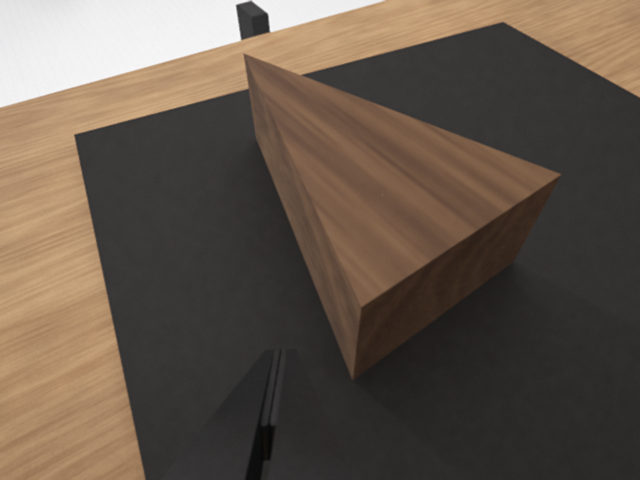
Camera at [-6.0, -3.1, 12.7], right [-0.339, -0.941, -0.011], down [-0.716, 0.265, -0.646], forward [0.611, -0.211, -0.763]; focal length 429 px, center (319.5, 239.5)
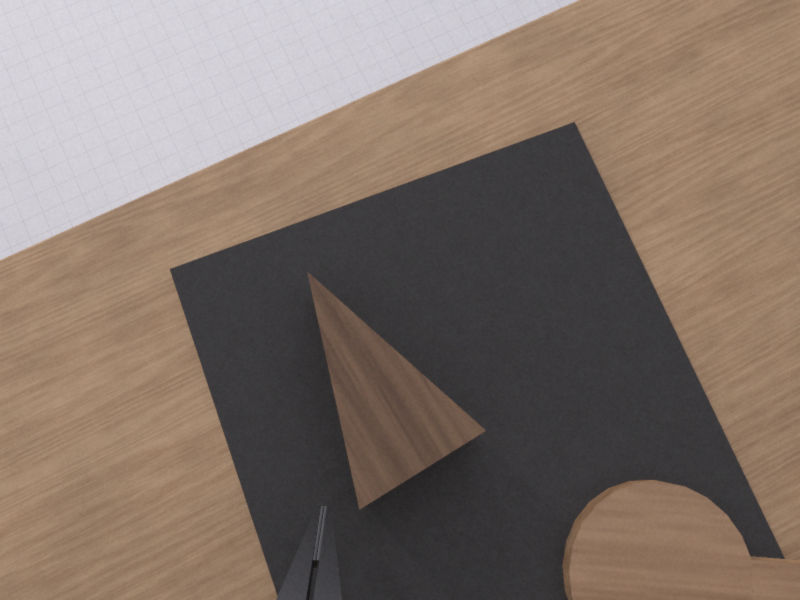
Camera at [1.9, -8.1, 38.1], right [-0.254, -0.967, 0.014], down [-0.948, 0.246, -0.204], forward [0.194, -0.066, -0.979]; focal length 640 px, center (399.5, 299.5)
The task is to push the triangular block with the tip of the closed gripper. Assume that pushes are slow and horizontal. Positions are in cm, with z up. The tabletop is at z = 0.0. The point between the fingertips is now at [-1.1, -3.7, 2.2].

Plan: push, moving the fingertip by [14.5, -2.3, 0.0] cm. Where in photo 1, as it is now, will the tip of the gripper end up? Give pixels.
[241, 75]

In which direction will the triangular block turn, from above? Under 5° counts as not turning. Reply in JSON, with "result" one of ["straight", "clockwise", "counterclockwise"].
{"result": "straight"}

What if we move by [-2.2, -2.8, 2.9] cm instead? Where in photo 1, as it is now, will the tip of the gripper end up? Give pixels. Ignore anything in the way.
[446, 351]

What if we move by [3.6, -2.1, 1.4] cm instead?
[311, 209]
